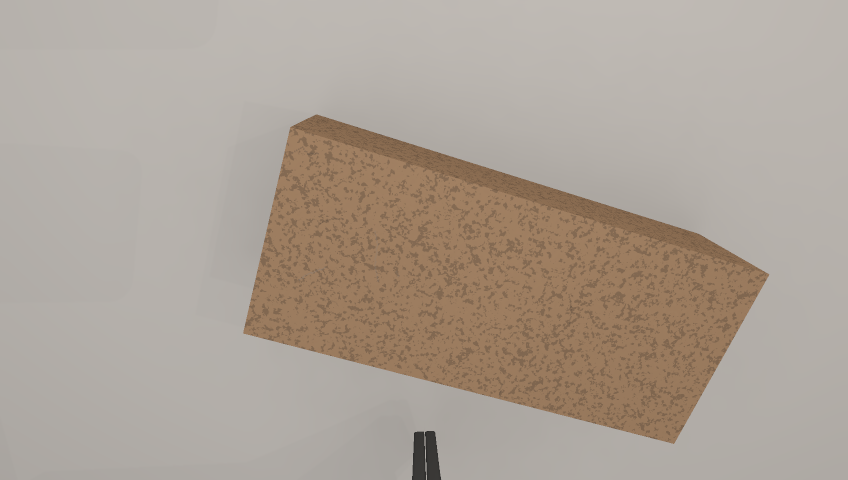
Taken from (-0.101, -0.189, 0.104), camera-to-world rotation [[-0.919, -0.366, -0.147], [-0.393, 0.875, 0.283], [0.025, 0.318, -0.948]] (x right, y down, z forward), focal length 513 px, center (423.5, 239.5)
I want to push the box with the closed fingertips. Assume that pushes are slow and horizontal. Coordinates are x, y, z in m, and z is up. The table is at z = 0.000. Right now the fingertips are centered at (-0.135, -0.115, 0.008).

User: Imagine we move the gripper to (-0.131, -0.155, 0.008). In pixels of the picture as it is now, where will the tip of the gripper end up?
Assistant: (481, 291)

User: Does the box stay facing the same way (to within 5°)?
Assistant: Yes
